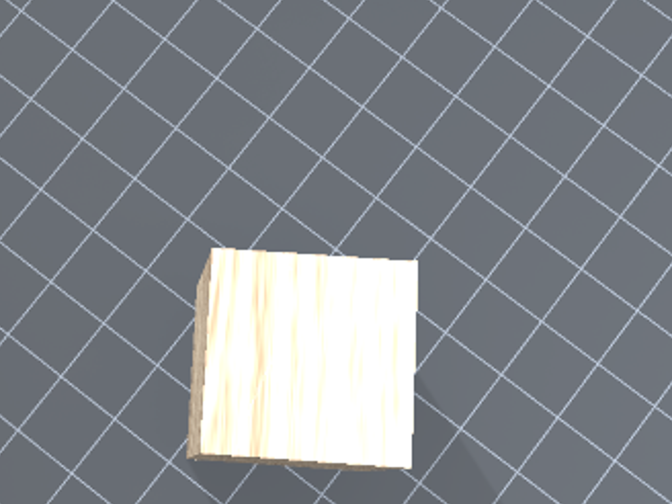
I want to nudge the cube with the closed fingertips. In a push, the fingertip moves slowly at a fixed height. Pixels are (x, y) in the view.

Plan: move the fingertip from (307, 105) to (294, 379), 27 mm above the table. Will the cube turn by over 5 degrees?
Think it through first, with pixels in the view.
In the view, it goes mostly down.
The center of mass is at (292, 368).
The push's line passes through the center of mass.
Pushing down, through the center of mass, slides it with almost no turn.
Answer: No
